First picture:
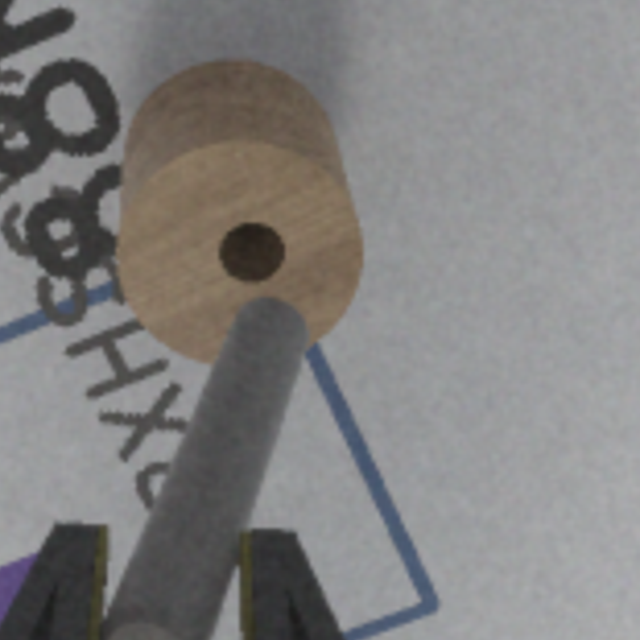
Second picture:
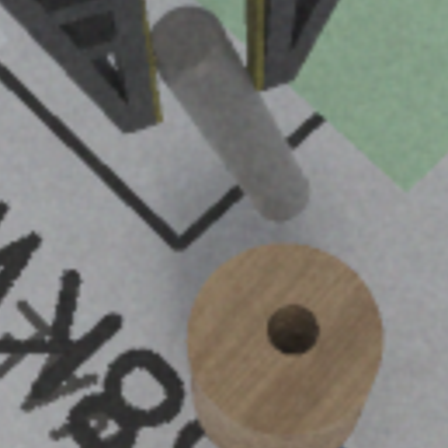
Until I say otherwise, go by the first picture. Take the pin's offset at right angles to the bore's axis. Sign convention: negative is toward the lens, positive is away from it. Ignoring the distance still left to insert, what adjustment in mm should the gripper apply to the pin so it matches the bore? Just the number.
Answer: 11

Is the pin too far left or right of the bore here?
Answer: right

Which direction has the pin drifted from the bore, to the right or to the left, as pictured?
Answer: It has drifted to the right.

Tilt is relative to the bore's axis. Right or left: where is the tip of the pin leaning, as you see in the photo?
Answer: right

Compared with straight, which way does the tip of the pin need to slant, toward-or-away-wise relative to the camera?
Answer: Toward the camera
